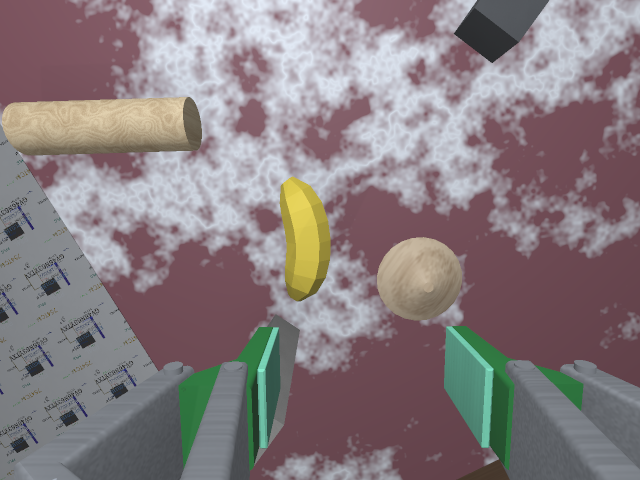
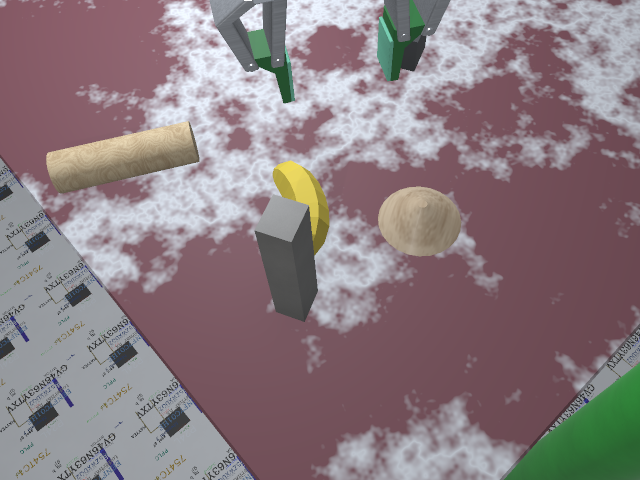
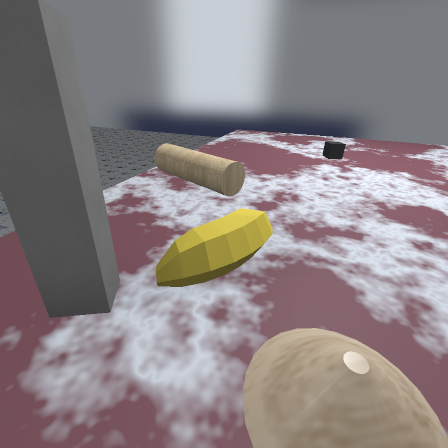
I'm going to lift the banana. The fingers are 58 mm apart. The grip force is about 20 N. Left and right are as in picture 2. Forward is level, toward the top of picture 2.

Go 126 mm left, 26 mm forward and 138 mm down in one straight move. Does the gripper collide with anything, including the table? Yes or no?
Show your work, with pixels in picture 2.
Path of the gripper's tip: [336, 78] to [191, 181]
Height above the table: 171 mm to 33 mm
Nothing is in the way.
Answer: No
